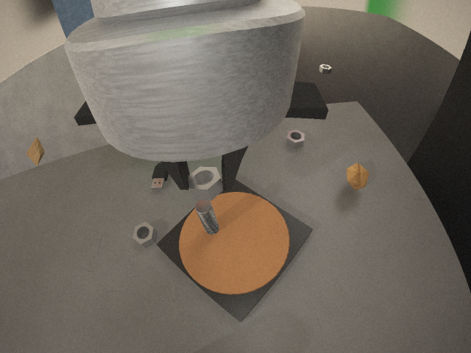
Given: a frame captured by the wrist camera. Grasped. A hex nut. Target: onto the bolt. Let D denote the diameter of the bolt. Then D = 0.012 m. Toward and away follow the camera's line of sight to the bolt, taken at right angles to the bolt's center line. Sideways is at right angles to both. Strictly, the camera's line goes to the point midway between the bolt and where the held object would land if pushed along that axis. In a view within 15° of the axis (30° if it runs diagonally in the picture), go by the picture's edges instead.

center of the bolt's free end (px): [203, 206]
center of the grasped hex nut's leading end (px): [207, 189]
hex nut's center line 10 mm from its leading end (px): [203, 177]
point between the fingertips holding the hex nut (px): [206, 183]
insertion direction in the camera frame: [0.09, 0.61, 0.79]
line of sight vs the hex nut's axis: 46°
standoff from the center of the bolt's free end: 16 mm
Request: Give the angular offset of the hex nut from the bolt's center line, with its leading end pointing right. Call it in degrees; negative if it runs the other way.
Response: +1
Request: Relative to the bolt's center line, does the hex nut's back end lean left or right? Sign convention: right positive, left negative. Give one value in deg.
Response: -1
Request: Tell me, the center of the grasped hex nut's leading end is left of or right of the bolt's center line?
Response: right
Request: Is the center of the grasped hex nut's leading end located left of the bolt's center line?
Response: no
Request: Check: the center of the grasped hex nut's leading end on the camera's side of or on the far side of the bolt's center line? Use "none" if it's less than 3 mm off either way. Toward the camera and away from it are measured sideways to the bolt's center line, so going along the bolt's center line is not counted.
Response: none
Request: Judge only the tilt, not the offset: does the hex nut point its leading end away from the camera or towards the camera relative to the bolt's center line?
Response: towards
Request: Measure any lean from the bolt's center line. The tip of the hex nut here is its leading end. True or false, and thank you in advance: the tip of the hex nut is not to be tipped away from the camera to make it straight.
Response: False
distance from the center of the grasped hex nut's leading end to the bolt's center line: 7 mm
